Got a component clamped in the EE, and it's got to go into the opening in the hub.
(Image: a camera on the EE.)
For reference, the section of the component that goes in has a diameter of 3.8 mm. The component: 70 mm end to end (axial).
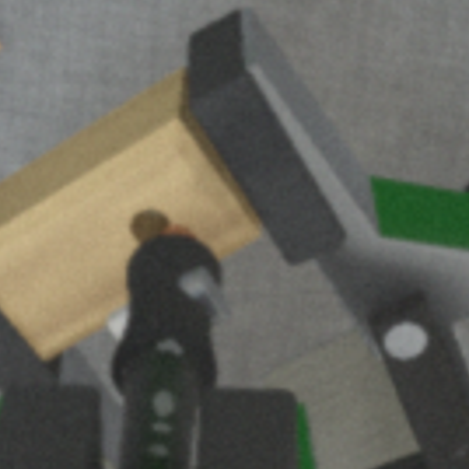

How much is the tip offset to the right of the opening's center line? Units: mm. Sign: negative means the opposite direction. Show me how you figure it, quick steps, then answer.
Tip at (177, 241), opening at (150, 228)
Gap along the axis ≈ 8.0 mm
Pushed straight in, it lands at (181, 205)
Its miss has a component of 28.0 px to the right
Scale that way ≈ 9.79 px/mm
Offset = 28.0 / 9.79 = 2.9 mm
Final answer: +2.9
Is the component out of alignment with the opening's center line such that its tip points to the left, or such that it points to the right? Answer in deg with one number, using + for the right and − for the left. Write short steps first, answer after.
Tip at (177, 241)
30 mm back along its center line: (160, 405)
If it were straight, that would be at (160, 405)
The difference has a component of 0.0 px to the left
At about 12.13 px/mm, that's 0.0 / 12.13 = 0.0 mm
Its tail end leans asin(0.0 / 30) = 0° that way
Final answer: 0
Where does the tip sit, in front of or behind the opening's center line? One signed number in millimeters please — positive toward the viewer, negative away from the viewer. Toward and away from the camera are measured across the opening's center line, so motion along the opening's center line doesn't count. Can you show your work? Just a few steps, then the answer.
Tip at (177, 241), opening at (150, 228)
Gap along the axis ≈ 8.0 mm
Pushed straight in, it lands at (181, 205)
Its miss has a component of 26.4 px toward the viewer
Scale that way ≈ 8.88 px/mm
Offset = 26.4 / 8.88 = 3.0 mm
Final answer: +3.0
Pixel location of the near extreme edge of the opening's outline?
(153, 209)
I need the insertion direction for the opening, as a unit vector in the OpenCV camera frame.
[0.02, -0.57, 0.82]
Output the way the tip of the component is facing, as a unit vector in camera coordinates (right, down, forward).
[0.02, -0.57, 0.82]
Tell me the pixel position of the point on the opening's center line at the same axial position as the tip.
(145, 264)
